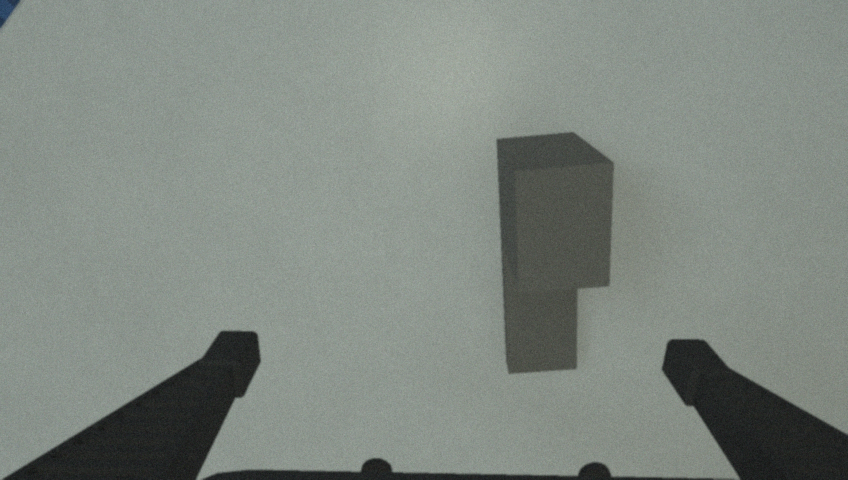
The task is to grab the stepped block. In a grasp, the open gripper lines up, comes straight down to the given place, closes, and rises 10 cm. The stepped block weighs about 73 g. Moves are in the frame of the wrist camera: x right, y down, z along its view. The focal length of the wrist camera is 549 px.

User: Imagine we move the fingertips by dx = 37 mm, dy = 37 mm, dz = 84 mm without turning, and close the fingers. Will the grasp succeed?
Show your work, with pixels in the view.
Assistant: Open fingertips: (410, 396) and (665, 401)
Their height above the table: 26 mm
Way in: clear.
Between the pads: nothing. They close 17 mm short of it.
Answer: No

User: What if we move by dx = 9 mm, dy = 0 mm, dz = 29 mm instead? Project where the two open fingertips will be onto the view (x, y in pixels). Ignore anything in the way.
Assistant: (316, 329) and (652, 335)

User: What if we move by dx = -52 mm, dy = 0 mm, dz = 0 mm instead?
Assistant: (64, 347) and (467, 355)

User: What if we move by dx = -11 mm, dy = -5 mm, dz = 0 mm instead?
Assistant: (217, 329) and (621, 336)
